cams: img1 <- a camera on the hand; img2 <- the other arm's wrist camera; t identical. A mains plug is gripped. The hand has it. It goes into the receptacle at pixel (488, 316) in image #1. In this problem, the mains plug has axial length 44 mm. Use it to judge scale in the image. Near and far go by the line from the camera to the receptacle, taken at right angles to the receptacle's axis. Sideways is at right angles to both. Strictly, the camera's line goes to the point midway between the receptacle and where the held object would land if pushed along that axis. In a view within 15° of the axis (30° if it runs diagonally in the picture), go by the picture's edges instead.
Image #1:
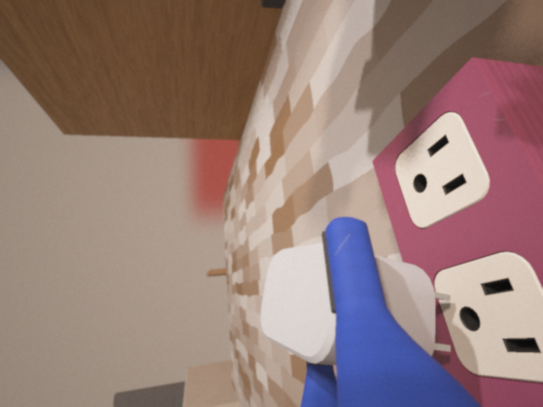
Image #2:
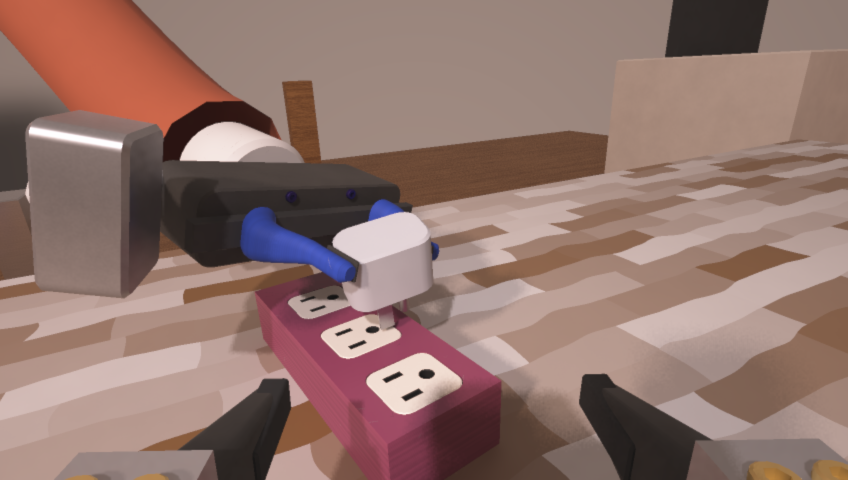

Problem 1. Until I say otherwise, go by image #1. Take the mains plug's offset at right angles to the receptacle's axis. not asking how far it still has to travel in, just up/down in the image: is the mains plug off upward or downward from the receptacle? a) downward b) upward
b
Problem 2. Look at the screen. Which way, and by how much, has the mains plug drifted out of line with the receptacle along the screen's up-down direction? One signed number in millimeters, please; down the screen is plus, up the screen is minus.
-1.9 mm
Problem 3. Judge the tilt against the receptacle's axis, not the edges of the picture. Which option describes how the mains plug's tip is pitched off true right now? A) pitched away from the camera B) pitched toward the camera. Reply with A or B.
A
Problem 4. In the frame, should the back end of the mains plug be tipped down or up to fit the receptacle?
down
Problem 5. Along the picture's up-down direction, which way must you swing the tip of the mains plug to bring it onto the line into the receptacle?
Upward
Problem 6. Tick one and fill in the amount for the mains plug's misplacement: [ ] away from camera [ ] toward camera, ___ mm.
Away from camera, 16.0 mm
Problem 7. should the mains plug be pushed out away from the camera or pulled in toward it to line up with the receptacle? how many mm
pulled in toward the camera, 16.0 mm
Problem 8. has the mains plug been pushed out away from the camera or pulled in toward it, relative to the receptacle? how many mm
pushed out away from the camera, 16.0 mm
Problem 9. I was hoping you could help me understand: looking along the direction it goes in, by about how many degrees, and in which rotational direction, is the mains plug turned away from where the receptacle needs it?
12° clockwise
